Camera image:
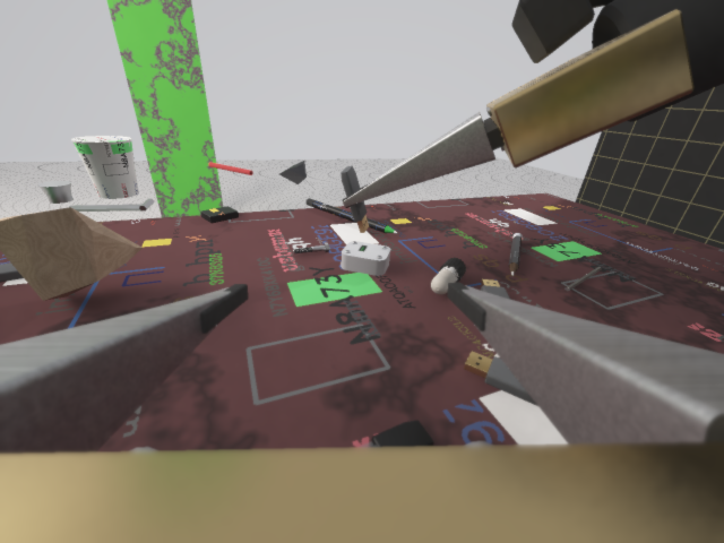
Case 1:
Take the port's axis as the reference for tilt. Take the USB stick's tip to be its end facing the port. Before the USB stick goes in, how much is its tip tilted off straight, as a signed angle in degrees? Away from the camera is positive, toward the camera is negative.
+5°
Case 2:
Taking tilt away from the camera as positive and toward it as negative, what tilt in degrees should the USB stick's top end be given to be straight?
+5°
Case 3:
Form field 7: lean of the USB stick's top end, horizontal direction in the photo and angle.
Left, 18°
